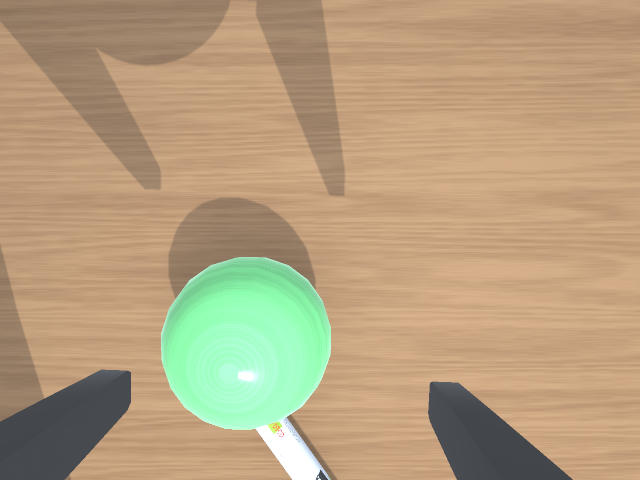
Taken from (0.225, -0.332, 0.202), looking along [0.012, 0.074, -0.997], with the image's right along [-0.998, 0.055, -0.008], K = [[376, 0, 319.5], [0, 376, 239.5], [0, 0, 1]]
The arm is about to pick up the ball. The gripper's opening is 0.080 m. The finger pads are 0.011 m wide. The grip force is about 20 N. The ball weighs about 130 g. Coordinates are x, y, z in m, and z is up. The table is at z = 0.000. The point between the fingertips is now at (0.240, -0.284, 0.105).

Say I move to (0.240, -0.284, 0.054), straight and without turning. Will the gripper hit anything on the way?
Yes.

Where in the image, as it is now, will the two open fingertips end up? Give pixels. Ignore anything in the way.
(195, 328) and (393, 335)
